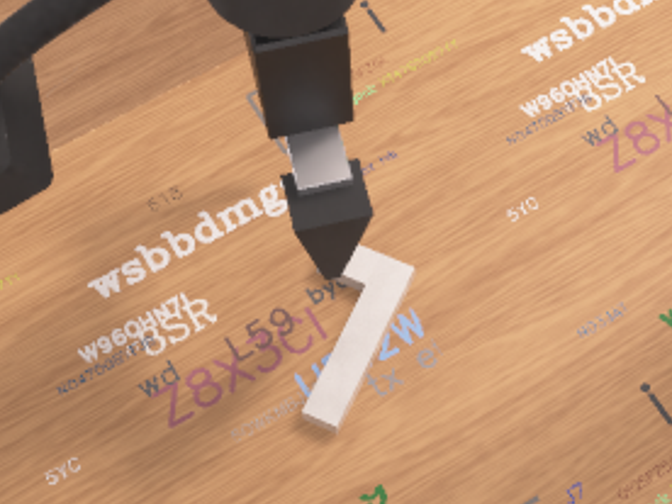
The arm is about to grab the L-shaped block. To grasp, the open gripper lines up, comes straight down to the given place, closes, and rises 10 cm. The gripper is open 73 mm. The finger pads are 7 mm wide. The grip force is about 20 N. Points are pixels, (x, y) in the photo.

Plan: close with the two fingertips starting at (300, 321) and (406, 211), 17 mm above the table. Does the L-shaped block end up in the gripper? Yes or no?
No
